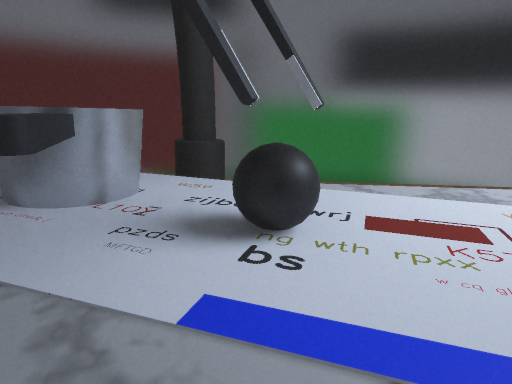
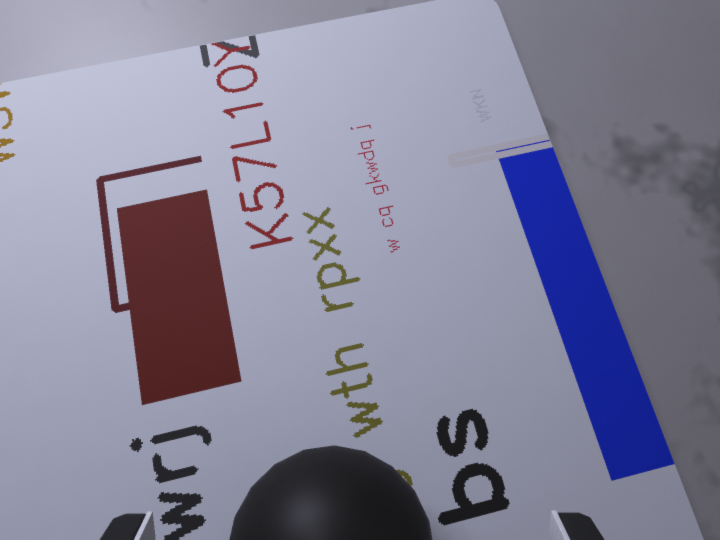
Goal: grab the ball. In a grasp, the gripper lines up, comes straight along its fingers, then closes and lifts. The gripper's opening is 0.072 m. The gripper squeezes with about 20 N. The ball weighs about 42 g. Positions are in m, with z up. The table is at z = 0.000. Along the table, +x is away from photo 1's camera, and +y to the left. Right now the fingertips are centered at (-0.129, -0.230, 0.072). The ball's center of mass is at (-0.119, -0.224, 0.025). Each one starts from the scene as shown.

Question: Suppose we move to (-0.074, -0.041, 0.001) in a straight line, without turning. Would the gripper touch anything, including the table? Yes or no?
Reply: Yes

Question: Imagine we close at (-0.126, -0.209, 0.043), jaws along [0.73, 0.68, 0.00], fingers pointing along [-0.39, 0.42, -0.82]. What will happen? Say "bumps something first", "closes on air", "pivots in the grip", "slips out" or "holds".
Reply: slips out

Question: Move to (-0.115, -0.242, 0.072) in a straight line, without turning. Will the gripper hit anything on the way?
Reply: No.

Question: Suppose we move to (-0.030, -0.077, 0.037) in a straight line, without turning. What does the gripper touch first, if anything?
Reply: The pan

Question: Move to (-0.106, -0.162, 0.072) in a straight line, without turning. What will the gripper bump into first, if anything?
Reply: Nothing
